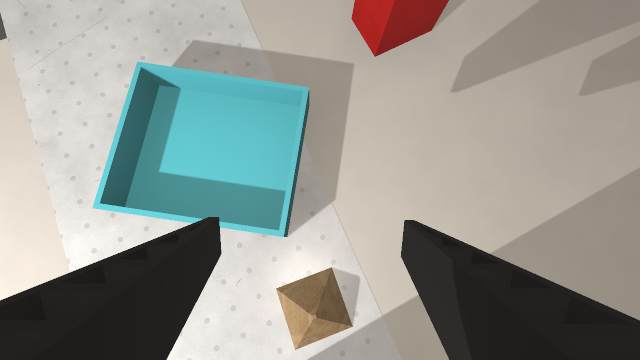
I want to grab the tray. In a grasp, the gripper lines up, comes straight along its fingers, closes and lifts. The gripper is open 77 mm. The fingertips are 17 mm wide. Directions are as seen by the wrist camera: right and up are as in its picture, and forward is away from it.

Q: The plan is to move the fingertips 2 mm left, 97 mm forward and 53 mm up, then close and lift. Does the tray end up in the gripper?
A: Yes

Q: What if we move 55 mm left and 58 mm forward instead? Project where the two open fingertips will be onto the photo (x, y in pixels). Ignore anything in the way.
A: (164, 217) and (288, 219)

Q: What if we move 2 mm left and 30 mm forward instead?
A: (237, 223) and (382, 225)

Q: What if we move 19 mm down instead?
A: (220, 281) and (402, 283)

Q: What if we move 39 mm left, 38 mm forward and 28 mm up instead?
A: (173, 172) and (312, 175)
